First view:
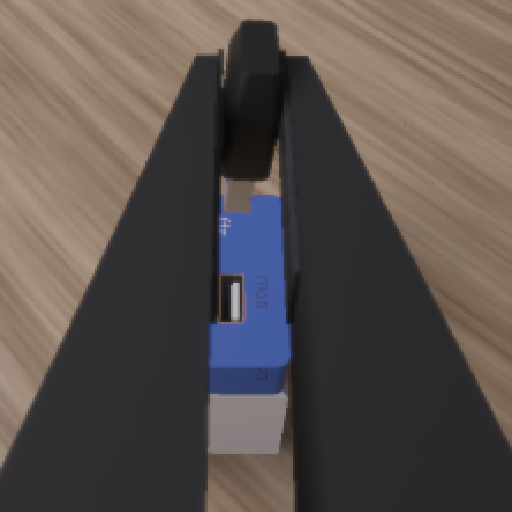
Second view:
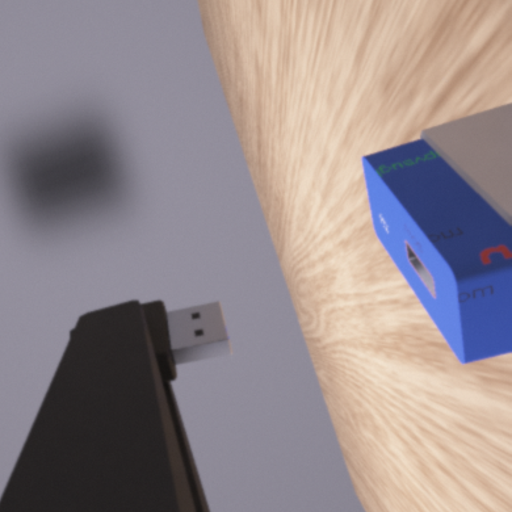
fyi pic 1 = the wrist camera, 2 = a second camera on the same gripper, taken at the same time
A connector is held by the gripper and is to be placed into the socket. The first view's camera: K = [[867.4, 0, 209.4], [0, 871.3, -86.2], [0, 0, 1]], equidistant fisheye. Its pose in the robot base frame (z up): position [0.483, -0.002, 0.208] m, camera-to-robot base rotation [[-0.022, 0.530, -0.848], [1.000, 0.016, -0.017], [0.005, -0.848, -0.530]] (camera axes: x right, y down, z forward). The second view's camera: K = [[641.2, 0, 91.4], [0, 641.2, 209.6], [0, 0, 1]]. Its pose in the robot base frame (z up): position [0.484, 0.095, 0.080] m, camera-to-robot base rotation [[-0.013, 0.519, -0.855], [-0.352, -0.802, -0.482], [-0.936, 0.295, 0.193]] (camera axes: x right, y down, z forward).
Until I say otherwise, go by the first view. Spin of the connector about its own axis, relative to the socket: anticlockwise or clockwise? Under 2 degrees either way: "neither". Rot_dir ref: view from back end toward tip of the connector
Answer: neither
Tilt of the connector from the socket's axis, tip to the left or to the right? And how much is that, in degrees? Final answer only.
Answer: left, 4.8 degrees
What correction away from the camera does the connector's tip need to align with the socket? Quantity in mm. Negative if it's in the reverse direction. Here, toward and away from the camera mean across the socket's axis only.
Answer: 2
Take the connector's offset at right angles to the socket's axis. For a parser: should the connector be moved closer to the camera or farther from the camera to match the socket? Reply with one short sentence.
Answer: It should be moved farther from the camera.
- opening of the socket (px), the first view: x=231, y=298
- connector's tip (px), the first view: x=236, y=186
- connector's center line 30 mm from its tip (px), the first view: x=257, y=63
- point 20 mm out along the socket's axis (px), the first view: x=233, y=244
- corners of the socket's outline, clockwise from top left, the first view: x=220, y=274, x=242, y=275, x=242, y=322, x=219, y=322
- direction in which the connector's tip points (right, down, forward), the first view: [-0.09, 0.84, 0.53]
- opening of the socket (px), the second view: x=420, y=268
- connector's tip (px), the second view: x=226, y=326
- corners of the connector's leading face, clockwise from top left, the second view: x=219, y=300, x=229, y=338, x=233, y=354, x=223, y=315
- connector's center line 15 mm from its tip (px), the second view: x=156, y=340
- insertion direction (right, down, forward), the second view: [0.94, -0.29, -0.19]
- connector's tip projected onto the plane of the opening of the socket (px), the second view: x=424, y=274
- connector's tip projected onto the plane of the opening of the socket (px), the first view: x=231, y=305
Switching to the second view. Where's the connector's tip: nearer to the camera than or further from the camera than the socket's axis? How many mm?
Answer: nearer, 1 mm
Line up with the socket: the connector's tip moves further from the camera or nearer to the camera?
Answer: further
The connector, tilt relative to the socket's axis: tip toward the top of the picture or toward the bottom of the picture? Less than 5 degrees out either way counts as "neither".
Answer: neither
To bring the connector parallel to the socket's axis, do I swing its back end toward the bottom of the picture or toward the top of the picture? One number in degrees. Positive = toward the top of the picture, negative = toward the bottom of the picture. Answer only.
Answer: -3.5
